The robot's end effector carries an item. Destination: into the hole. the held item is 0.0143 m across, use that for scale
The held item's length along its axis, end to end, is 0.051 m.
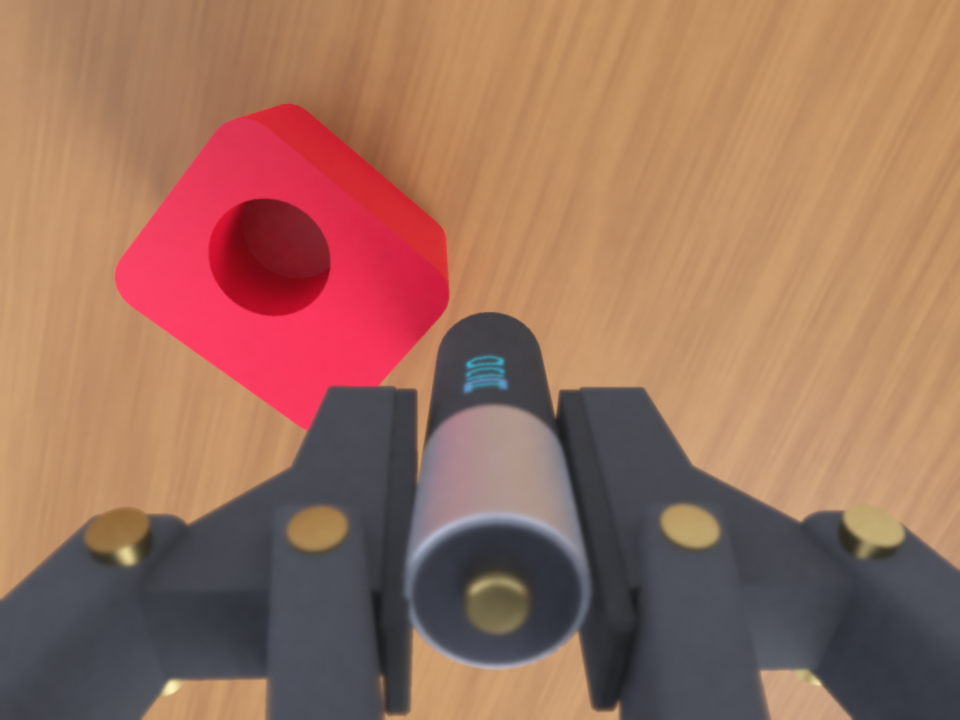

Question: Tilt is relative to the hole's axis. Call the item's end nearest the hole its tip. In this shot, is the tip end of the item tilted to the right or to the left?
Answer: It's tilted to the right.
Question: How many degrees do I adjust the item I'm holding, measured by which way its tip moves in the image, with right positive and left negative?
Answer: -3°
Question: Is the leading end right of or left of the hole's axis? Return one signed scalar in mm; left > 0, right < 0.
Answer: -30.8
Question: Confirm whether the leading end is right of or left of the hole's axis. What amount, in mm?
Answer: 30.8 mm right
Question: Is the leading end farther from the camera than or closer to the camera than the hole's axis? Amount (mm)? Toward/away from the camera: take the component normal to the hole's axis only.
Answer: 7.4 mm farther
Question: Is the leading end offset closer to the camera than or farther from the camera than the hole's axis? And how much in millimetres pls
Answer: 7.4 mm farther
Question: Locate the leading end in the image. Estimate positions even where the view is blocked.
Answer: (489, 361)
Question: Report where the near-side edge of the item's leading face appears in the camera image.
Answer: (502, 312)
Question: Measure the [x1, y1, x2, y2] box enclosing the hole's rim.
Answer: [208, 198, 330, 316]
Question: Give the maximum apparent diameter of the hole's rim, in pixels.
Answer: 125
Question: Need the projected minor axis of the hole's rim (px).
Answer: 114
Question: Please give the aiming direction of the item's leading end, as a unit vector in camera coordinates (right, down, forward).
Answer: [0.00, -0.36, 0.93]
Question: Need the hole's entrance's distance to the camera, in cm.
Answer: 10.4 cm
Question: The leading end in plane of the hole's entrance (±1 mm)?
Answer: Yes
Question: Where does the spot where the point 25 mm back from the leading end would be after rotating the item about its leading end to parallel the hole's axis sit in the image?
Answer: (504, 447)
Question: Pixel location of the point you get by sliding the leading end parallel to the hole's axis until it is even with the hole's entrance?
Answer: (489, 359)
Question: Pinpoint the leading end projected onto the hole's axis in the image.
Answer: (269, 259)
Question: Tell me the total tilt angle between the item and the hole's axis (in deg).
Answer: 3
